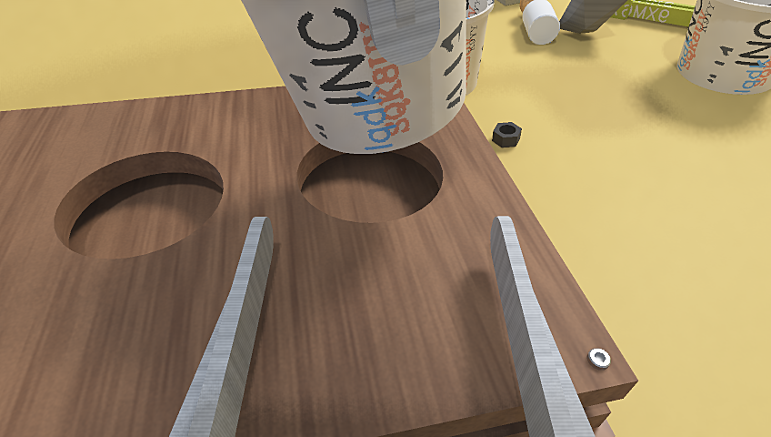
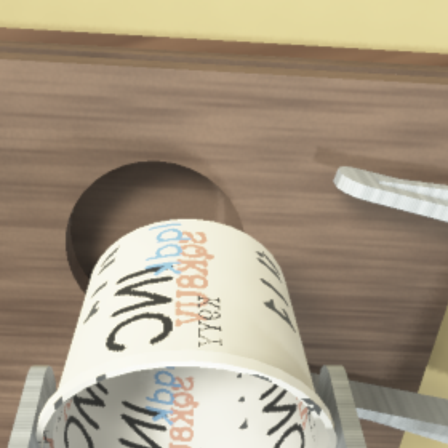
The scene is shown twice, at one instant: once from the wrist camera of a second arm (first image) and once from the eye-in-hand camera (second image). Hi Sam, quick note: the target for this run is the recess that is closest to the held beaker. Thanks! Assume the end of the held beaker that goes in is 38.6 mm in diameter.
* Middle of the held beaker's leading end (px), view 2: [187, 301]
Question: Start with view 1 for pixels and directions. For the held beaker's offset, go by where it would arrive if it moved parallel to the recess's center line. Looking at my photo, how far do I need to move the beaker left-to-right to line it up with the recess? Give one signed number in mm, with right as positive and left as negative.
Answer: -3.6 mm
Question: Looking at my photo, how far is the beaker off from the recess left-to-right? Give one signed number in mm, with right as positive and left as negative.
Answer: +3.6 mm
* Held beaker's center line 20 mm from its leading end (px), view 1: [363, 18]
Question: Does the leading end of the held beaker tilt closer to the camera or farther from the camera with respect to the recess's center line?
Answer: Farther
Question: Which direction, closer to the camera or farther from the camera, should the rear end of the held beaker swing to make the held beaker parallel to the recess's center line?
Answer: Farther
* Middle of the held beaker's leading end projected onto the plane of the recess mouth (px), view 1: [382, 186]
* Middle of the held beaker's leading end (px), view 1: [384, 100]
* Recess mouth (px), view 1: [370, 171]
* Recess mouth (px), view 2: [155, 251]
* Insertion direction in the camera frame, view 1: [-0.01, 0.71, 0.70]
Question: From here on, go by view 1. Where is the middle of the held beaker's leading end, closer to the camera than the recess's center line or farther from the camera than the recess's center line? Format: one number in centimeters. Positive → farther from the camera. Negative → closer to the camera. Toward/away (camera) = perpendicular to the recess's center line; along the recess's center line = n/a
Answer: -0.68
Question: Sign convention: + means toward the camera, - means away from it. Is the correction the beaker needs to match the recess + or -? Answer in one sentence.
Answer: The correction is -.
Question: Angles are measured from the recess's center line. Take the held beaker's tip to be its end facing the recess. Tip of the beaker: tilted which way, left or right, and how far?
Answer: 12.8° to the right
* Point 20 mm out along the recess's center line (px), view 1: [369, 110]
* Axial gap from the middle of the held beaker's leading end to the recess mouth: 2.70 cm
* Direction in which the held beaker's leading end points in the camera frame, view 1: [0.21, 0.66, 0.72]
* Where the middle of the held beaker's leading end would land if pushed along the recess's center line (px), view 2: [187, 244]
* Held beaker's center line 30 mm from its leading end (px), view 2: [186, 425]
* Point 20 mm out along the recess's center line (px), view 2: [151, 292]
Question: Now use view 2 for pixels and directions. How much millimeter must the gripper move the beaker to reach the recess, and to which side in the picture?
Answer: 7.3 mm to the left
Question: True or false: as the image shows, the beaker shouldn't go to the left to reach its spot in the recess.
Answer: False
